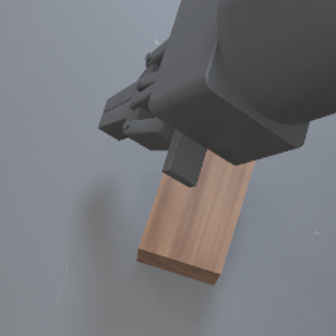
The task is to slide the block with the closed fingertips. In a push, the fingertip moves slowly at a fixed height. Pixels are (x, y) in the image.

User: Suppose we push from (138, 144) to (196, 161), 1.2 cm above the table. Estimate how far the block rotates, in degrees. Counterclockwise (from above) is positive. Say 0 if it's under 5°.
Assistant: -34
